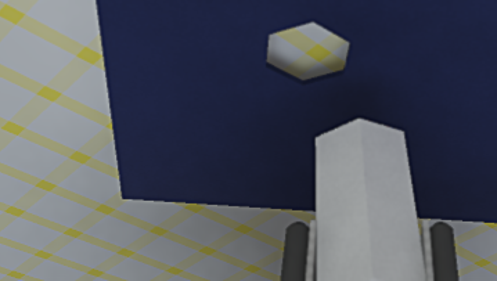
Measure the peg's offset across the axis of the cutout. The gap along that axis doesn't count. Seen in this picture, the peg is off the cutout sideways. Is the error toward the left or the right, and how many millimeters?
Toward the right, 11.7 mm
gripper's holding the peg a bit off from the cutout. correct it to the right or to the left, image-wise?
to the left
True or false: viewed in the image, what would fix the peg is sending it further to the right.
False
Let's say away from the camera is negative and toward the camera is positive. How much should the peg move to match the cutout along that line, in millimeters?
+4.3 mm
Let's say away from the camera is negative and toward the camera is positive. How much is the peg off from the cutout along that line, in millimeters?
-4.3 mm
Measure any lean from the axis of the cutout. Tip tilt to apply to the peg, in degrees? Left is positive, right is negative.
-3°
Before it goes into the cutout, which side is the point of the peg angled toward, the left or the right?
It's angled toward the left.
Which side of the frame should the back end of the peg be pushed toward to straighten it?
Left
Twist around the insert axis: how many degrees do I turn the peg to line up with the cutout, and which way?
10°, clockwise
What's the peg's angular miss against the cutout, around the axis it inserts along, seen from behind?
10 degrees counterclockwise
